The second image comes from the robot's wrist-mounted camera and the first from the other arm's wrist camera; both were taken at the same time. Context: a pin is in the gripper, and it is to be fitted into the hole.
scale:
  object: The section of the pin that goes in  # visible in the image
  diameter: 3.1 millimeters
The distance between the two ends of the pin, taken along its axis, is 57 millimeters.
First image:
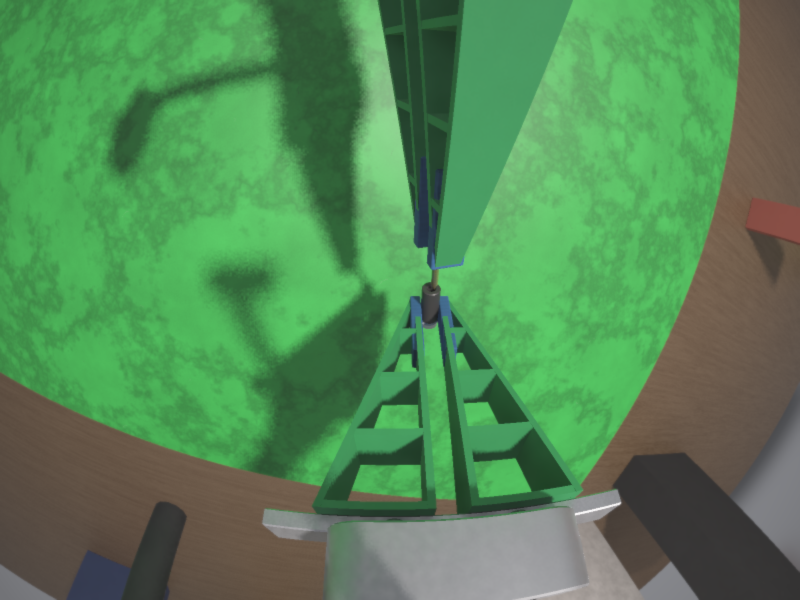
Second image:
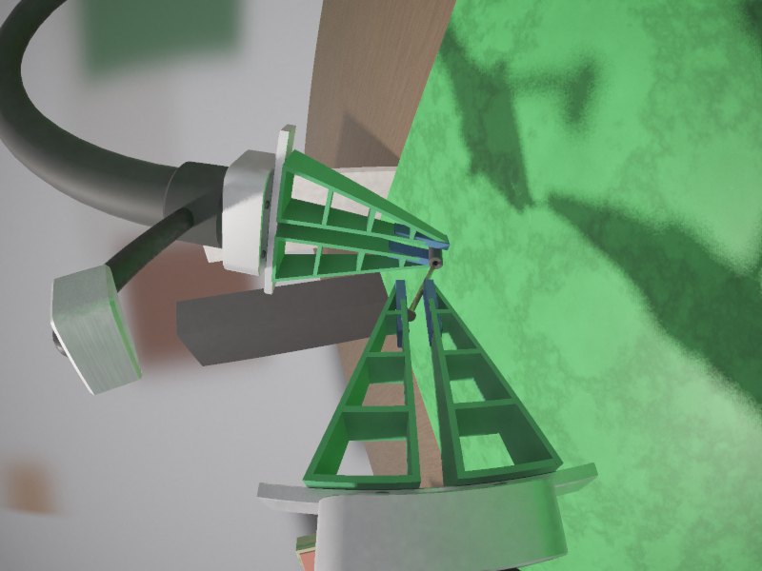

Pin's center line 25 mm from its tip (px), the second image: (424, 284)

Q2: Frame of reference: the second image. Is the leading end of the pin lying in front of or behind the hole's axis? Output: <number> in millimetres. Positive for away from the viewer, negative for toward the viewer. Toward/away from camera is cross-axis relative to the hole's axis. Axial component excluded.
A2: +1
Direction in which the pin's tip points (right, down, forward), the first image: [0.04, 0.48, 0.88]

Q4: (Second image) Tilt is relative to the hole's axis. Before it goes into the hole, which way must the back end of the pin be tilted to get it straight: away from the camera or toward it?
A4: The back end must be tilted 8° away from the camera.

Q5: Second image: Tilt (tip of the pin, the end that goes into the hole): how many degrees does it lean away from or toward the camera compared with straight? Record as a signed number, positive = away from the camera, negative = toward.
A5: 8°
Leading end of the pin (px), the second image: (434, 265)

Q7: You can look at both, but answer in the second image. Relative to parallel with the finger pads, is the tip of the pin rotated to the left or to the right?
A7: Right
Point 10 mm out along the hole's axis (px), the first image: (432, 271)
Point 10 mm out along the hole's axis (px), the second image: (436, 273)

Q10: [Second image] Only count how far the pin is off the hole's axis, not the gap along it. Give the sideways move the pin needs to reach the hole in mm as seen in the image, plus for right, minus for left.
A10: +1 mm

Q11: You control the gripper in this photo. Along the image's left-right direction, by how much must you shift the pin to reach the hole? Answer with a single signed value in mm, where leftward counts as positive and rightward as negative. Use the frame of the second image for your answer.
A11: -1 mm
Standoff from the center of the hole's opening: 0 mm
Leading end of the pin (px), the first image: (434, 288)
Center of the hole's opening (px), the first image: (431, 288)
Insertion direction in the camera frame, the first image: [0.00, 0.69, 0.73]
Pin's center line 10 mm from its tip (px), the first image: (434, 277)
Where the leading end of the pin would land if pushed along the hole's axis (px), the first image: (433, 289)

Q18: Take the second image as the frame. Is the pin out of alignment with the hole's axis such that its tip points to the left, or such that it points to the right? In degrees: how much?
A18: Right, 13°

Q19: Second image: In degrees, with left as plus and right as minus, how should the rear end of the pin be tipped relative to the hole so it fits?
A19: -13°
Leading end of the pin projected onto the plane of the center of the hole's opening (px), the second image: (434, 264)
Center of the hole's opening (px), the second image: (435, 263)

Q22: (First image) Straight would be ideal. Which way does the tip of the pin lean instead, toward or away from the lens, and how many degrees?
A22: Away from the lens, 15°

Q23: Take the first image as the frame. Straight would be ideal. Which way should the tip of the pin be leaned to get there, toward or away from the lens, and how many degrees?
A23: Toward the lens, 15°
